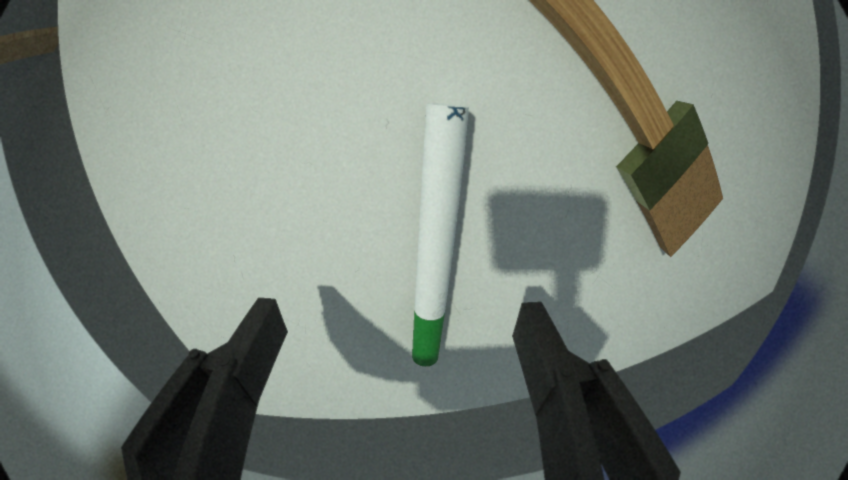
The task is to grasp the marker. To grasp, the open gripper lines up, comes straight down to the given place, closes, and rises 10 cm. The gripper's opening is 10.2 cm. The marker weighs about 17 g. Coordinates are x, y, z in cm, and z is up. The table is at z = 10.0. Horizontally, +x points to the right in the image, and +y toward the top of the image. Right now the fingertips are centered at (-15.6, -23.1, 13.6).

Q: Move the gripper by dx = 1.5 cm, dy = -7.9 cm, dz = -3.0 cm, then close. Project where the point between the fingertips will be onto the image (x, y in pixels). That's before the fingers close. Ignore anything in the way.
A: (428, 372)

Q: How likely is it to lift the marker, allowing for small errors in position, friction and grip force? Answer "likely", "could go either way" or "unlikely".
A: unlikely

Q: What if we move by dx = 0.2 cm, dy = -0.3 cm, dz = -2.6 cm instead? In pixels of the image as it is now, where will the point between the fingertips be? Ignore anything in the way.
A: (404, 289)

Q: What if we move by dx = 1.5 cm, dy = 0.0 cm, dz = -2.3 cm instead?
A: (431, 287)
